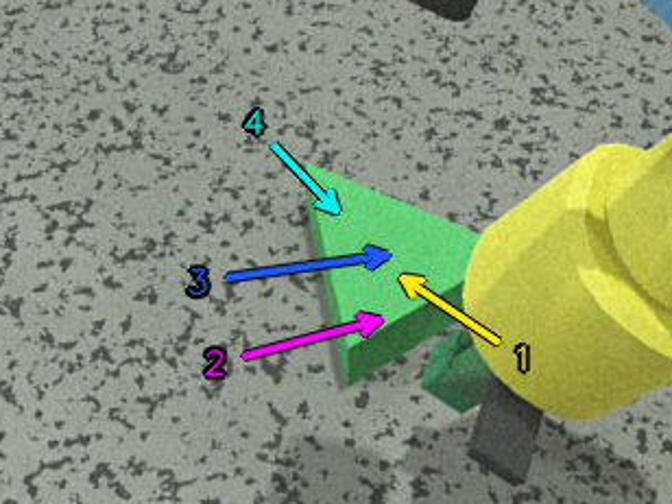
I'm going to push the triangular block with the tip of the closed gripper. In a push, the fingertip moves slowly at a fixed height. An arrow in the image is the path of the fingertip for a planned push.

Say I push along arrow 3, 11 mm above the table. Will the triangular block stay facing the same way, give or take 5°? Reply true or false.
false
